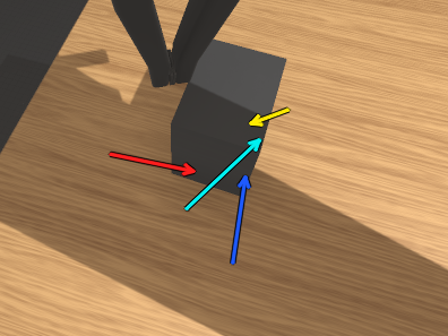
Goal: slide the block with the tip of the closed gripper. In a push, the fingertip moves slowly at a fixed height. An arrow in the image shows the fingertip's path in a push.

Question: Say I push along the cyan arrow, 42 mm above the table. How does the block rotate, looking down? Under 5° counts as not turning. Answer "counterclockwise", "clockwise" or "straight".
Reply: counterclockwise
